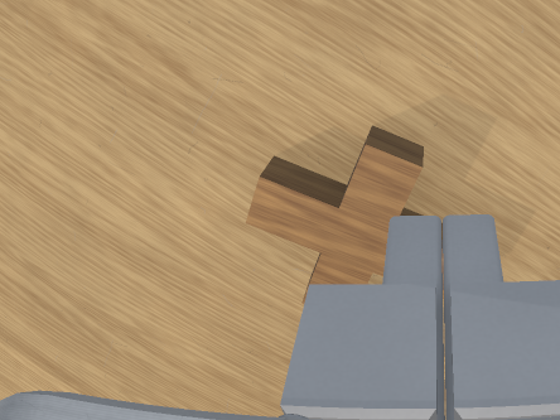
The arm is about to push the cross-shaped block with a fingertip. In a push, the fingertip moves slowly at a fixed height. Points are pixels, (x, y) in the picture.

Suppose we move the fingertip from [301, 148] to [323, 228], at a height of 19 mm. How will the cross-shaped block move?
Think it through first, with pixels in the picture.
In the picture, it goes mostly down.
The center of mass is at [359, 228]. Projected to the push's height, it's at [358, 233].
The push's line passes left of the center of mass.
Pushing down, left of the center of mass, turns it counterclockwise.
Answer: It slides, and turns counterclockwise by about 30° (seen from above).
